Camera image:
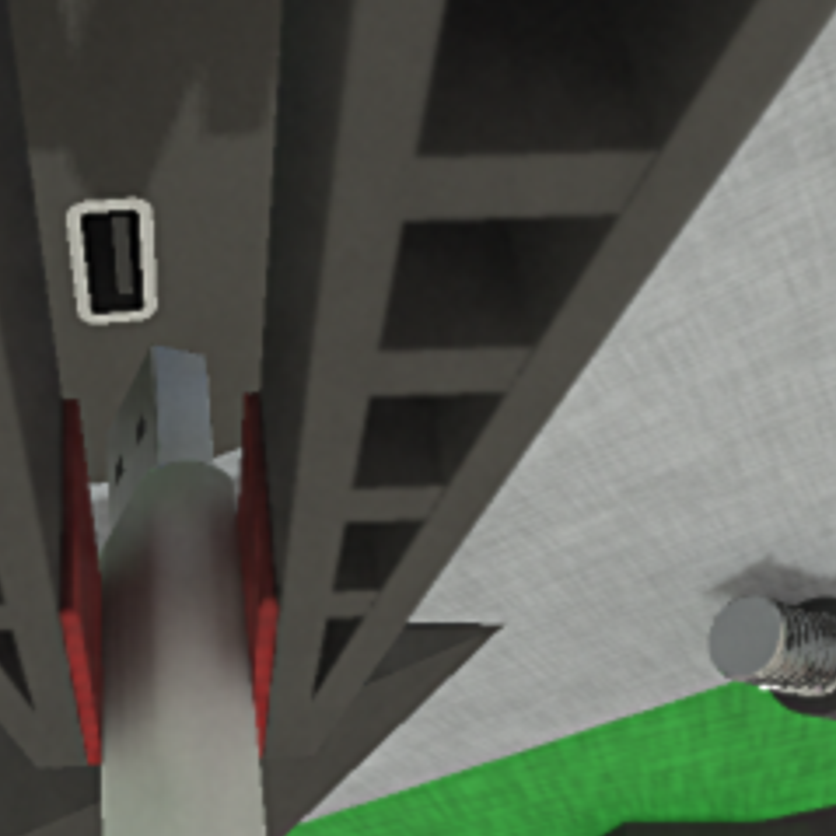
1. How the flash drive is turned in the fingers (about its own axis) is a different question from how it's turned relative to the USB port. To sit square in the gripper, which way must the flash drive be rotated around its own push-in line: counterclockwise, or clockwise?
It must be rotated counterclockwise, by 21 degrees.
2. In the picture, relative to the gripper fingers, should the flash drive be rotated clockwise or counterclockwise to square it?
It should be rotated counterclockwise.
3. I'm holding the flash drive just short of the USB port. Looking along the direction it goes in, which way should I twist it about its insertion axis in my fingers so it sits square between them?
Counterclockwise
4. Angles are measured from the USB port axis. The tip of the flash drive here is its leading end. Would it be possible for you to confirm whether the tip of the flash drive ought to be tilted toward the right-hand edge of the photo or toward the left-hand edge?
It ought to be tilted toward the left-hand edge.
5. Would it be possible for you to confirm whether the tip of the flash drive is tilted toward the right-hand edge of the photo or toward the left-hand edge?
It is tilted toward the right-hand edge.
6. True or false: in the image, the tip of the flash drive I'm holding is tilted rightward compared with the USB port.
True
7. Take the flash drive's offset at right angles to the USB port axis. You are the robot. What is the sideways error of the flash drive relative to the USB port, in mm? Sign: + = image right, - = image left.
+2.1 mm
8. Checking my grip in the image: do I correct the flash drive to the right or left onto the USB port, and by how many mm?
Left, 2.1 mm
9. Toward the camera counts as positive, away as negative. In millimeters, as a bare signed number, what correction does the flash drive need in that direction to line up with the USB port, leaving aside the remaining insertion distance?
-7.1
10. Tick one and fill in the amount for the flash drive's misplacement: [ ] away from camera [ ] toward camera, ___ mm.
Toward camera, 7.1 mm
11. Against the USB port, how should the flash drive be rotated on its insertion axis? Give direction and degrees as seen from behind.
Anticlockwise 21°
